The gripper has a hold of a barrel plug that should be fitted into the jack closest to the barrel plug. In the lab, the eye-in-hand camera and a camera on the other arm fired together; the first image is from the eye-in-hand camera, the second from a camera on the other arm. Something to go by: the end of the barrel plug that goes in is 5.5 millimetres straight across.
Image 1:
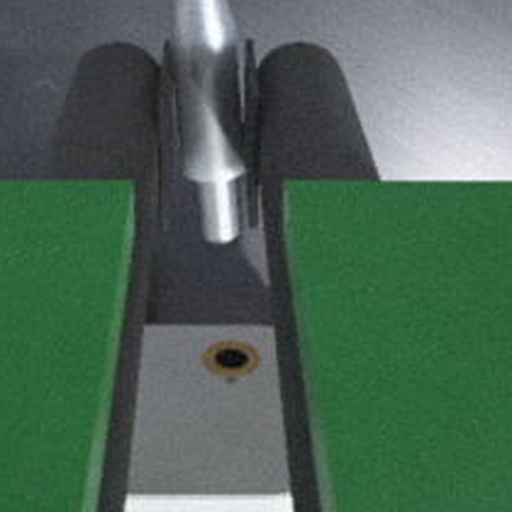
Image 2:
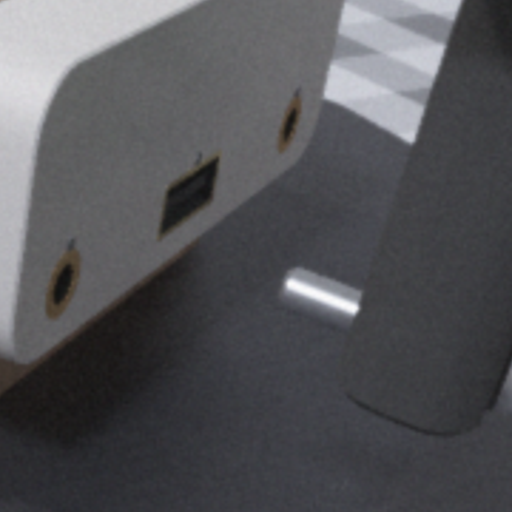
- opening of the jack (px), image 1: (231, 358)
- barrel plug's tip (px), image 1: (221, 237)
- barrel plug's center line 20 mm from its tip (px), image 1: (209, 110)
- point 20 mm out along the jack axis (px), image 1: (232, 255)
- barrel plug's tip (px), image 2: (283, 285)
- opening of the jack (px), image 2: (62, 284)
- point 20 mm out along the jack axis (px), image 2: (201, 331)
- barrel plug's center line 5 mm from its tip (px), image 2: (320, 300)
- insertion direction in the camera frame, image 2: [-0.88, -0.36, 0.32]
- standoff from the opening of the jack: 28.6 mm
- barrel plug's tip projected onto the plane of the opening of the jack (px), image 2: (78, 218)
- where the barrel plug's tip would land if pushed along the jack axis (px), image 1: (220, 392)

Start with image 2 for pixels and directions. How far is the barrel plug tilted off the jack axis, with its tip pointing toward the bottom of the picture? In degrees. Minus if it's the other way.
-3

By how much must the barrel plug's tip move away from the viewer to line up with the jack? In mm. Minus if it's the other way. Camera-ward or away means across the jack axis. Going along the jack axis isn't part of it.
2.0

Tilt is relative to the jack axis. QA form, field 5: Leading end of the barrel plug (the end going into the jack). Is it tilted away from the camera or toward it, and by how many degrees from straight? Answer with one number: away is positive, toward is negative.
-7°

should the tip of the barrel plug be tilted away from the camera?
yes

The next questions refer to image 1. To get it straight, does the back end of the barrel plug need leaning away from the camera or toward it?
Toward the camera

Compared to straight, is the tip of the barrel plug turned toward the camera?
Yes
